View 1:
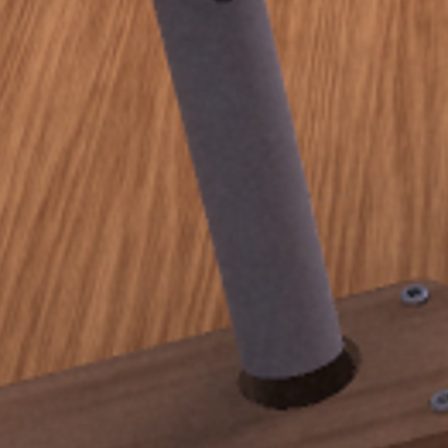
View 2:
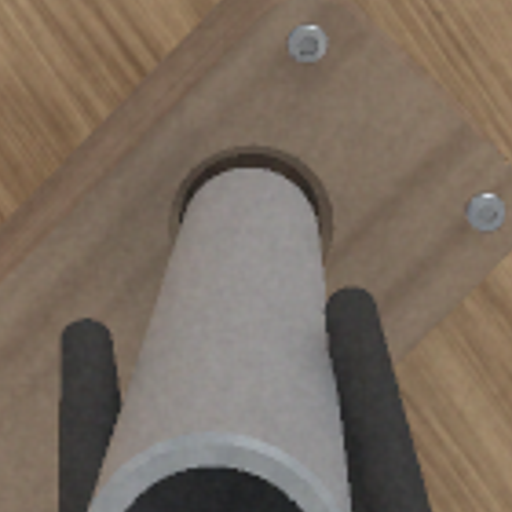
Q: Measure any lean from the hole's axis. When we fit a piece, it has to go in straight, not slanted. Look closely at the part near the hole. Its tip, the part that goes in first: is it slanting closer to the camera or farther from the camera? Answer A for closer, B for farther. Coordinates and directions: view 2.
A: B
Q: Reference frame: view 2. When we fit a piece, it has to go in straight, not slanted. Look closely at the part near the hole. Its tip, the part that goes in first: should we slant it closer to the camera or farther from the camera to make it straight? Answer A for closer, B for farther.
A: A
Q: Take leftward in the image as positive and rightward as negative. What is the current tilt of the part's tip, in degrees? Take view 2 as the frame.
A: -3°
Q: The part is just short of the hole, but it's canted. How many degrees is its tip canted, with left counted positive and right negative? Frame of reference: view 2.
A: -3°
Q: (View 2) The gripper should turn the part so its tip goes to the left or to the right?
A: So the tip goes to the left.
